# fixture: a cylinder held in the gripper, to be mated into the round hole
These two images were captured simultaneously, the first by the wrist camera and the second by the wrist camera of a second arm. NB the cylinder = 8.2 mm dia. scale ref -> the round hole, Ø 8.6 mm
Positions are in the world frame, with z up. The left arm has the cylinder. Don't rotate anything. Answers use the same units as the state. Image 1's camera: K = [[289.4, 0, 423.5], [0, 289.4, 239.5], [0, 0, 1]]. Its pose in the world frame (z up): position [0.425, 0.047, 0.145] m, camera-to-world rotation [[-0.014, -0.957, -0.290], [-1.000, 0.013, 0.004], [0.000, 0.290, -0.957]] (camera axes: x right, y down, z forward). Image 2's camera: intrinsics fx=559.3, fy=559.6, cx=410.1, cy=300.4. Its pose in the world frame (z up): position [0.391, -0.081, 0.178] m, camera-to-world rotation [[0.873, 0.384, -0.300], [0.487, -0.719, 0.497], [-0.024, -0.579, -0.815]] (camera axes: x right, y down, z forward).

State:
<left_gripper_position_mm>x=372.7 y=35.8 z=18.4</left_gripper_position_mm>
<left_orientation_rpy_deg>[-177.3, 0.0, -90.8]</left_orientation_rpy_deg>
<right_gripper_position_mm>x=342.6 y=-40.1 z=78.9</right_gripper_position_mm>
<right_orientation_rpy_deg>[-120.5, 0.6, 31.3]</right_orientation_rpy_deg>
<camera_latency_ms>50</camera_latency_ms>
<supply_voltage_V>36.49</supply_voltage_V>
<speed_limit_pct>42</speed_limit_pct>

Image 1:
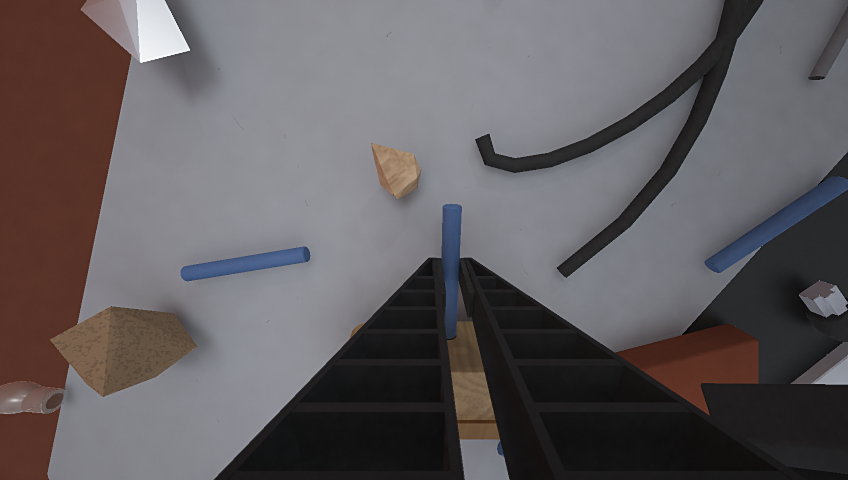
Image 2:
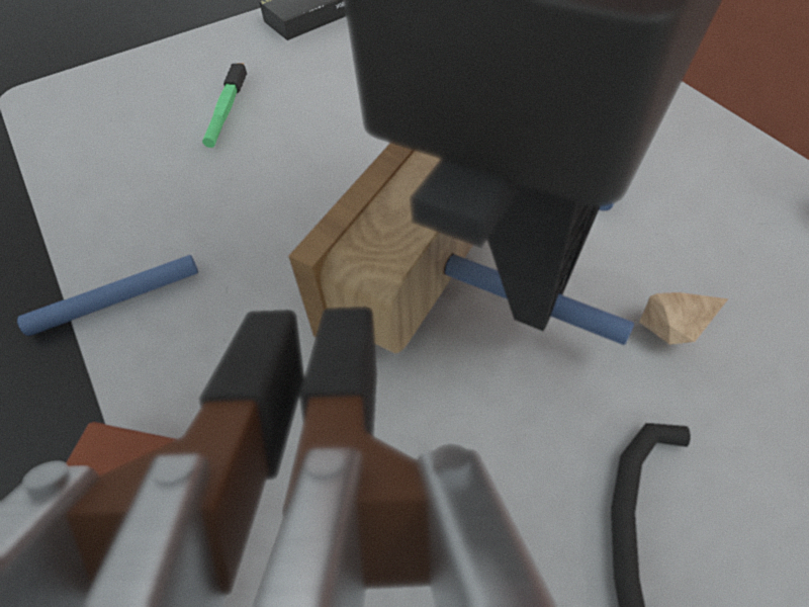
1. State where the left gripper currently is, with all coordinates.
x=372.7 y=35.8 z=18.4

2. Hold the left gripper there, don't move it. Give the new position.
x=372.7 y=35.8 z=18.4

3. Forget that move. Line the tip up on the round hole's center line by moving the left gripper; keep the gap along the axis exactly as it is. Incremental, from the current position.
x=0.0 y=0.0 z=0.1
